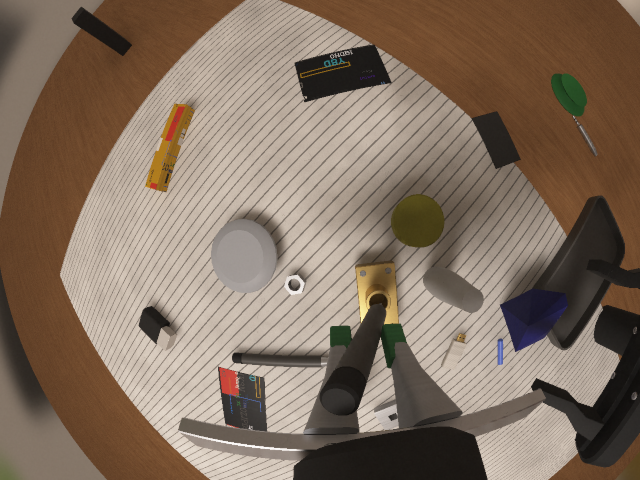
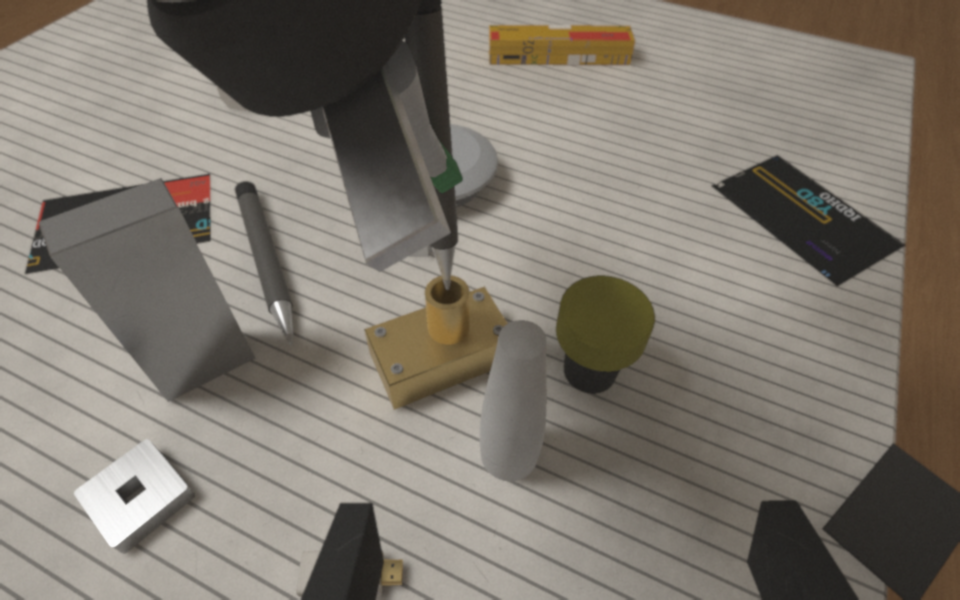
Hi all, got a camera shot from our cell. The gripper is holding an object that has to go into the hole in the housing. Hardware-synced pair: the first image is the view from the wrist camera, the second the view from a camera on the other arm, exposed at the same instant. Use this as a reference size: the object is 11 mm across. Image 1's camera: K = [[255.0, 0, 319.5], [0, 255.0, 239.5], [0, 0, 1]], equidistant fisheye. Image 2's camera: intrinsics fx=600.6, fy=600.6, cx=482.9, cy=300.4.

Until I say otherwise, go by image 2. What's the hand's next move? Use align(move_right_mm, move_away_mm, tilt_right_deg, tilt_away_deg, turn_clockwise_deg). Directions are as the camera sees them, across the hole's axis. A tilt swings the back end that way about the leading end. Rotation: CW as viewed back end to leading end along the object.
align(-0.3, 1.2, 2, -9, 0)
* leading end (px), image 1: [380, 303]
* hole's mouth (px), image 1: [378, 302]
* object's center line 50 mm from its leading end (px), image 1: [371, 328]
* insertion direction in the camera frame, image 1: [0.16, -0.01, 0.99]
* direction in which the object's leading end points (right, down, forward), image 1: [0.32, 0.00, 0.95]
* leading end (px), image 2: [447, 288]
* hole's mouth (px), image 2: [447, 291]
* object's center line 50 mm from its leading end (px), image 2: [436, 172]
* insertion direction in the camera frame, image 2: [-0.02, 0.62, 0.78]
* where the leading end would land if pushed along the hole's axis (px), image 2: [447, 293]
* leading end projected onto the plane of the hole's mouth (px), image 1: [380, 302]
